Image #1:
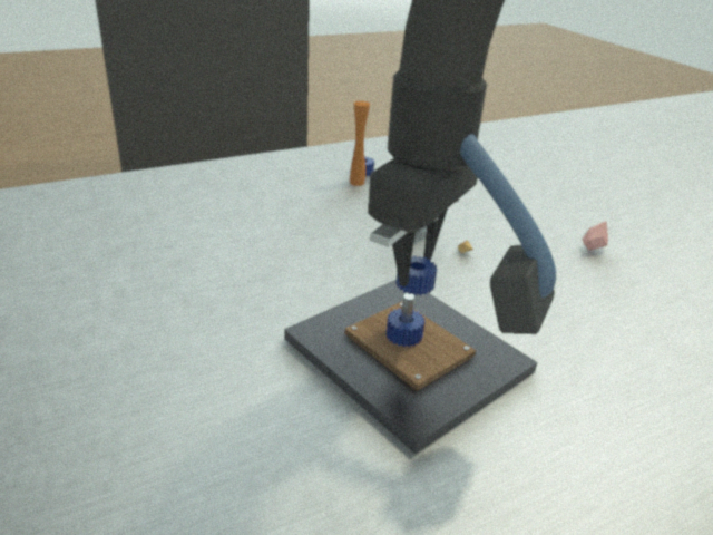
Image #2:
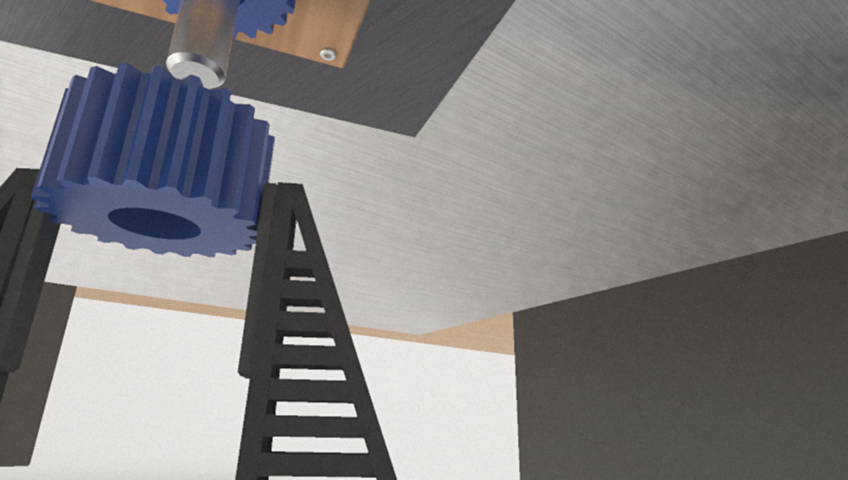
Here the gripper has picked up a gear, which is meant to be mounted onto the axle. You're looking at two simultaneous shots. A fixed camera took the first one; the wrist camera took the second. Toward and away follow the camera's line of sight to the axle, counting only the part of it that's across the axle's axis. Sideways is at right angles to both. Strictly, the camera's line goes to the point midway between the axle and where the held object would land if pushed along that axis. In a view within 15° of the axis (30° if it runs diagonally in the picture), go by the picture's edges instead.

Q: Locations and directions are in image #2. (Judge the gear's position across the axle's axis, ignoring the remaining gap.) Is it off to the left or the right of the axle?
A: left

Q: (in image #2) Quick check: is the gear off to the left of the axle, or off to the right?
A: It's off to the left.

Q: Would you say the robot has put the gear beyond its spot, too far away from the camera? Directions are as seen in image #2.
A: No
